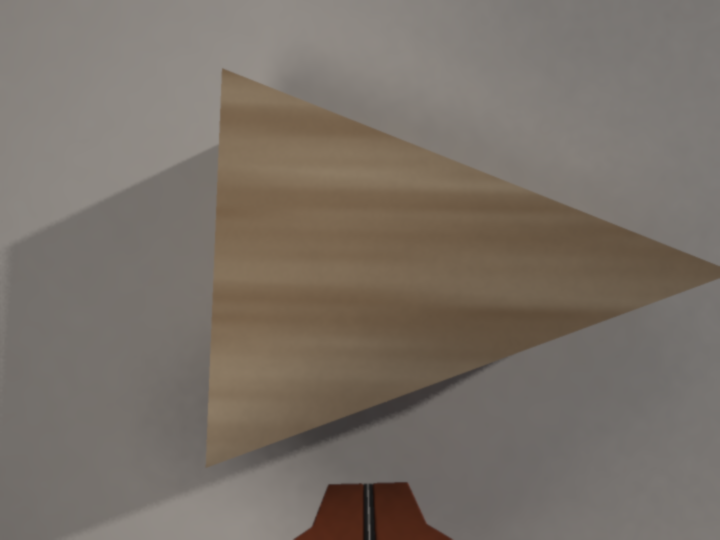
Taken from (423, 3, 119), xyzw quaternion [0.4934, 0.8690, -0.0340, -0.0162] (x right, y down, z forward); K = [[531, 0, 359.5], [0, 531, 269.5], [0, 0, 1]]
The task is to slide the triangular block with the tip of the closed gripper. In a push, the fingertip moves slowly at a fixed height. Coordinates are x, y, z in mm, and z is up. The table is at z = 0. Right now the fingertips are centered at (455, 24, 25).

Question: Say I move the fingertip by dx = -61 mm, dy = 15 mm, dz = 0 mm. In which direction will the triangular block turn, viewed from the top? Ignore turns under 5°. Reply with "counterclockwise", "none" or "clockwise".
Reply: counterclockwise

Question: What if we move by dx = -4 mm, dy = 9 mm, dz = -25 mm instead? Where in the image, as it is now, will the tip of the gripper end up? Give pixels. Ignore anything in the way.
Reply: (411, 493)

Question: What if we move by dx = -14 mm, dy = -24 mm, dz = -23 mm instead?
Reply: (306, 376)
